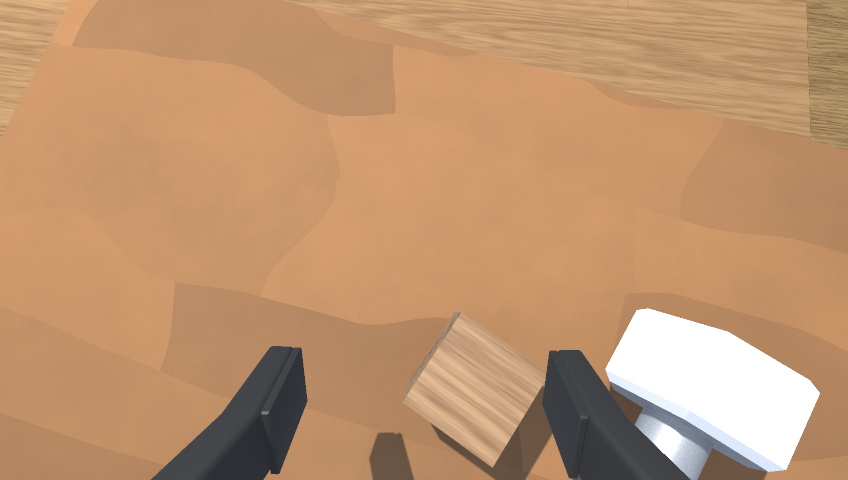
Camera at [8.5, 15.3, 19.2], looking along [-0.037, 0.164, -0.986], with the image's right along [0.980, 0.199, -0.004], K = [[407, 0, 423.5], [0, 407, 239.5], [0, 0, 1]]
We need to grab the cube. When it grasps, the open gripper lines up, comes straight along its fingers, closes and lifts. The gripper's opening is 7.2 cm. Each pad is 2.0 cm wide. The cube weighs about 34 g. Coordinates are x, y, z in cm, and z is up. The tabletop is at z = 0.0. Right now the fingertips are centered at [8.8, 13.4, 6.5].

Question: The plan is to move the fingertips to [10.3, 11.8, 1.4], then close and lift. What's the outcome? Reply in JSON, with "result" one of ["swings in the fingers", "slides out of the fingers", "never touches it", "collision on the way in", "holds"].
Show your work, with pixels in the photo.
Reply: Open fingertips: [364, 401] and [538, 403]
Their height above the table: 1.4 cm
Way in: clear.
The fingers overlap it by 2.9 cm from their tips.
Width at the pads: 4.6 cm
Once gripped, the pads press on it about 15° from head-on.
Weight: about 34 g
Center of mass: [470, 378]
The pads can hold that.
Answer: {"result": "holds"}
